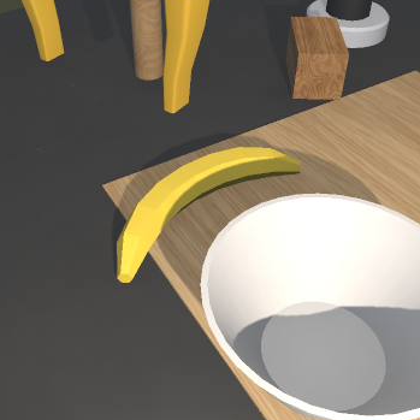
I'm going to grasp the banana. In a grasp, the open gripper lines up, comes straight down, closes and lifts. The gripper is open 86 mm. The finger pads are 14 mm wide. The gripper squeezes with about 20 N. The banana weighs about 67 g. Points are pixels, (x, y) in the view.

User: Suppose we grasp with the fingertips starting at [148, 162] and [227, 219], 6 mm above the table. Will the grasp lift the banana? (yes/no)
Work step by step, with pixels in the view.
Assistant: Way in: clear.
The fingers overlap it by 19 mm from their tips.
Width at the pads: 28 mm
Once gripped, the pads press on it head-on.
Weight: about 67 g
Center of mass: [196, 190], 8 mm horizontally from the middle of where it's gripped
The pads can hold that.
Answer: yes
